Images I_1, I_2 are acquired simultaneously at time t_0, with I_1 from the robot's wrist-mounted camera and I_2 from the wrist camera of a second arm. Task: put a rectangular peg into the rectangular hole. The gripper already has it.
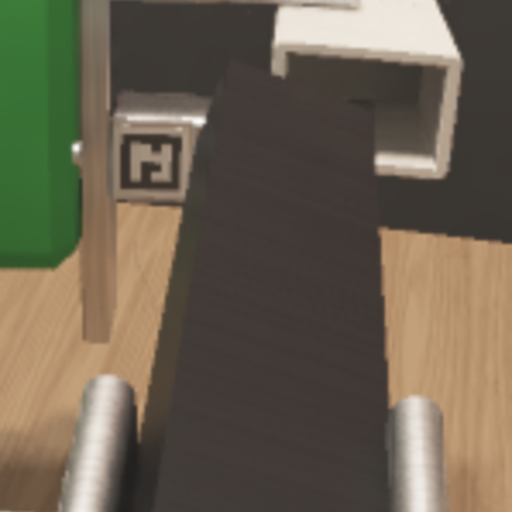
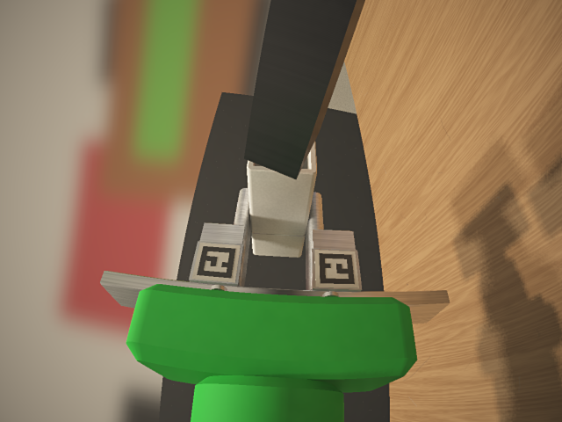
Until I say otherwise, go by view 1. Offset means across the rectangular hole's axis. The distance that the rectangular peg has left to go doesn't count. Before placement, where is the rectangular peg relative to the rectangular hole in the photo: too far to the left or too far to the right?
It's too far to the left.
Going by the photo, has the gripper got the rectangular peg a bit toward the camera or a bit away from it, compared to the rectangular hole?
A bit toward the camera, 1 mm.
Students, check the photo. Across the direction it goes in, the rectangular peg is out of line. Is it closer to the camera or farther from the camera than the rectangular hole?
Closer
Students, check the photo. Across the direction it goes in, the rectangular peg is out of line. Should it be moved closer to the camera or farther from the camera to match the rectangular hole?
Farther
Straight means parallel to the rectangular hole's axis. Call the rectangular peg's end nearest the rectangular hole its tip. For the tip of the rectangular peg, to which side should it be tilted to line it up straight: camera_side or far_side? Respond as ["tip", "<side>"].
["tip", "far_side"]
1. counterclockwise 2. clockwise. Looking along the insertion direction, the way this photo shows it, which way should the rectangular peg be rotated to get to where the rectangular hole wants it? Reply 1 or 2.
1
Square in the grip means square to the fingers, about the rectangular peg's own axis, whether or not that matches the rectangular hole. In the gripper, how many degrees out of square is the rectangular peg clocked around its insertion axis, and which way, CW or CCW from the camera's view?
18° CW
